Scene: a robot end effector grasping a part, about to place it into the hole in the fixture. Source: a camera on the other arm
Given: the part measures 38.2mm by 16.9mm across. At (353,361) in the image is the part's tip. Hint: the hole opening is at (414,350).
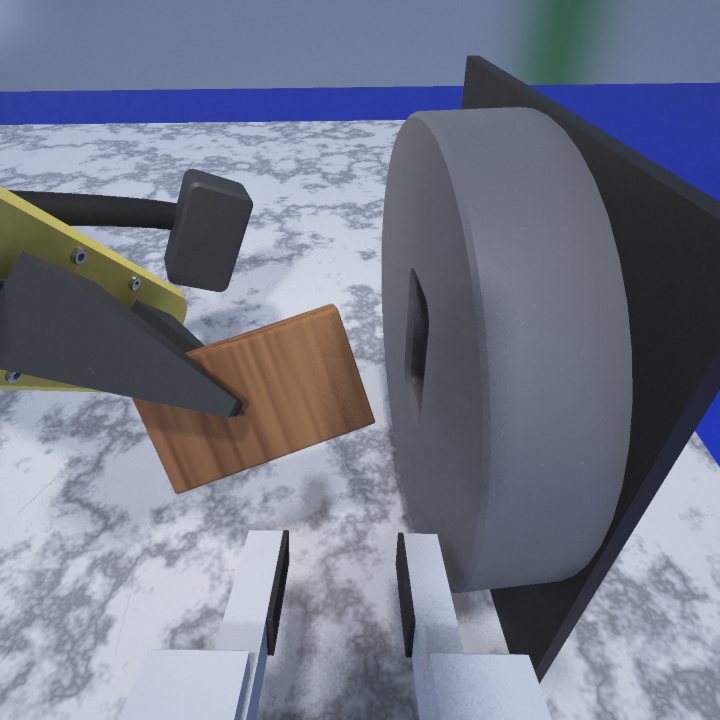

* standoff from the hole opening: 20 mm
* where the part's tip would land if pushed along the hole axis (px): (414,357)
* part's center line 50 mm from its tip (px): (202,414)
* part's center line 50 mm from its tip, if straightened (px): (193,374)
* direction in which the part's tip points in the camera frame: [0.94, -0.33, 0.08]
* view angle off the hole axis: 79°
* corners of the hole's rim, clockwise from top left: (411,268), (428,312), (417,426), (404,378)
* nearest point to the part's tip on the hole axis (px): (353,355)
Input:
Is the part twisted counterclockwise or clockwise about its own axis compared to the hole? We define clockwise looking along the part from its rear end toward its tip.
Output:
counterclockwise
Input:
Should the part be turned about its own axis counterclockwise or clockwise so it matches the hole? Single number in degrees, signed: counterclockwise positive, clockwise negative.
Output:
-27
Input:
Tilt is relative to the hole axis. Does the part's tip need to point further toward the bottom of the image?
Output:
Yes
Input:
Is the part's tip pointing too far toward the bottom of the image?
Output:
No
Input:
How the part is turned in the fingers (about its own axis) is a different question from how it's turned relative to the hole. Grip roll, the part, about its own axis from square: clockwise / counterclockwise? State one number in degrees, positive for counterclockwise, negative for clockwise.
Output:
-19
